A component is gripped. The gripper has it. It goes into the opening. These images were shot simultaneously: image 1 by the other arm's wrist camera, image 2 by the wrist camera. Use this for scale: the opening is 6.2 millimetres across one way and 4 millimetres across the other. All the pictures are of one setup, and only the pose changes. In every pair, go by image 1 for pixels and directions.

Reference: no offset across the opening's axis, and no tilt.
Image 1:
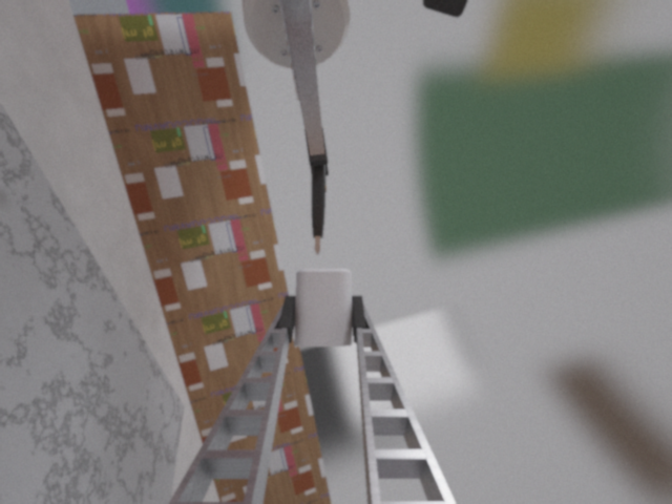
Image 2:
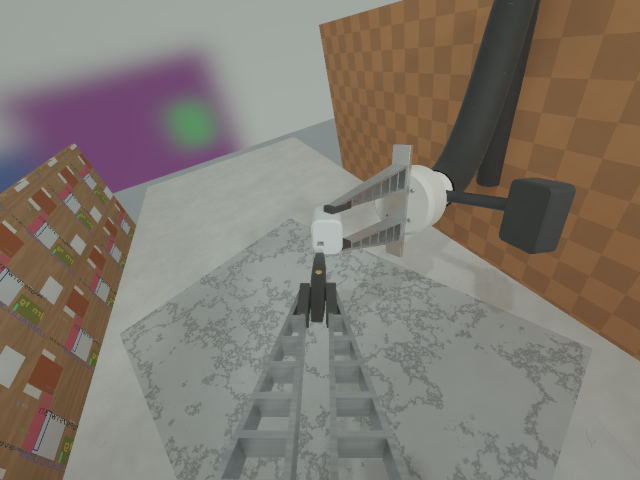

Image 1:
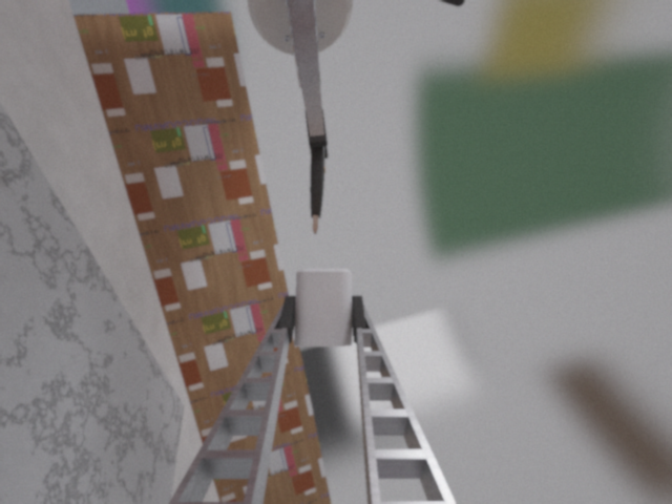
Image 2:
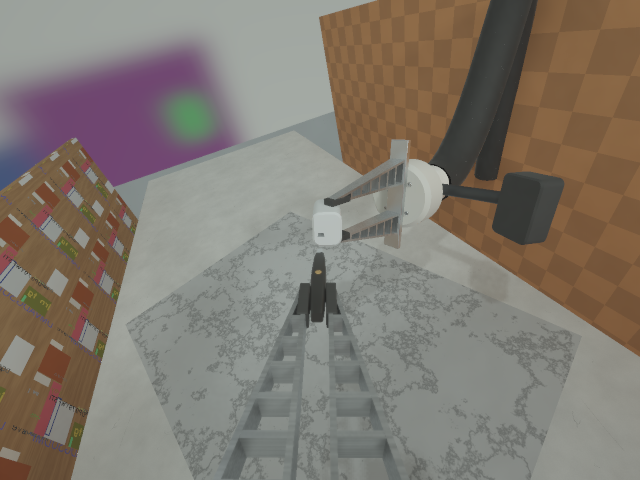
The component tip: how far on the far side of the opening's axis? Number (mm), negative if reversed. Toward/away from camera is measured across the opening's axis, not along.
+0.4
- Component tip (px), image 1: [315, 233]
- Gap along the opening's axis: 25.1 mm

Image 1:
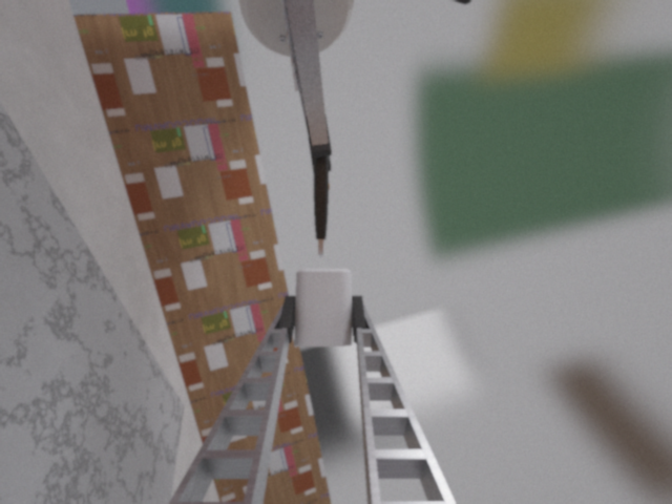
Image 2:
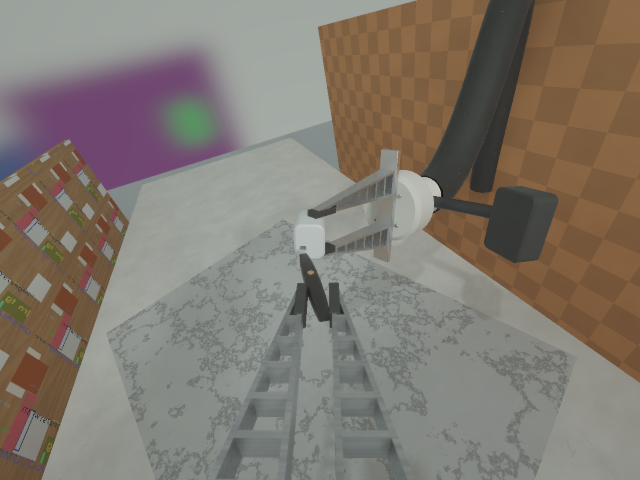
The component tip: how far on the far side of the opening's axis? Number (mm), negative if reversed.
+0.2
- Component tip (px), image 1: [320, 257]
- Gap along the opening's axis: 9.7 mm

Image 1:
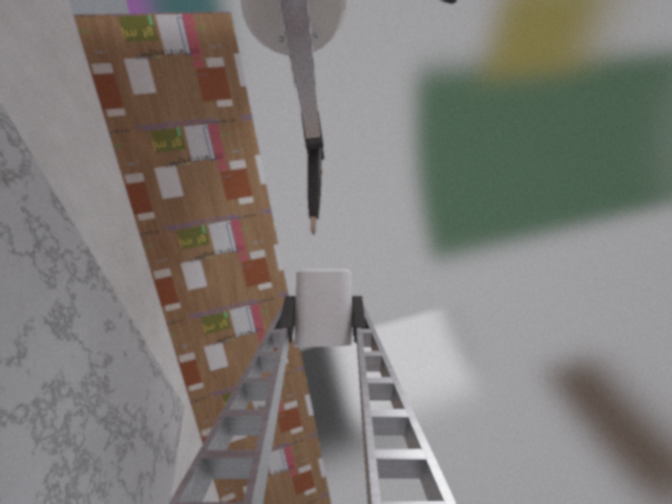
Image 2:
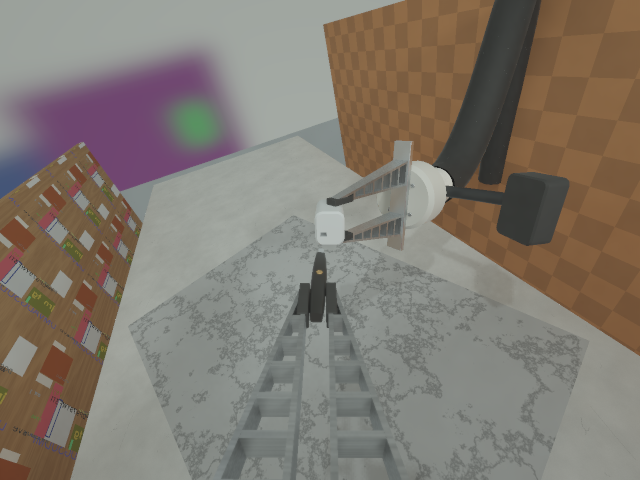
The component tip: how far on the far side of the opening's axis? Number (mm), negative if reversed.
+1.7
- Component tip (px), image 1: [313, 234]
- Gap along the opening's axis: 24.6 mm

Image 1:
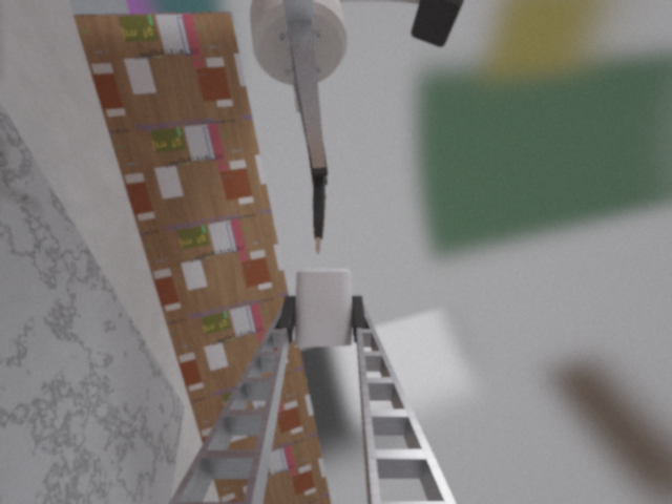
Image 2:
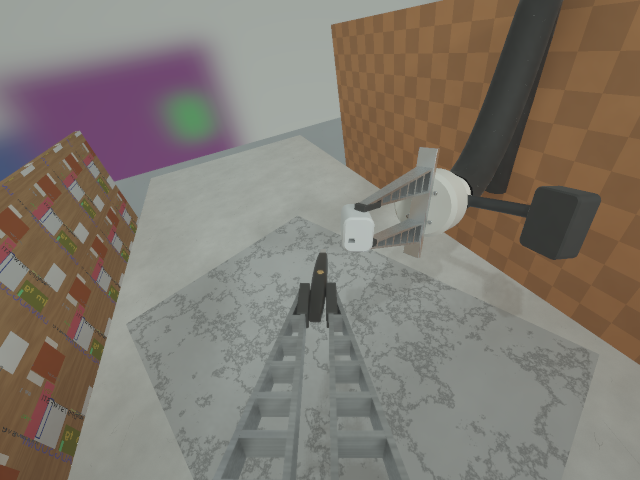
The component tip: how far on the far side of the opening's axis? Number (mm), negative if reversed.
+23.6
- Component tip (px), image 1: [318, 253]
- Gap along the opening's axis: 17.1 mm
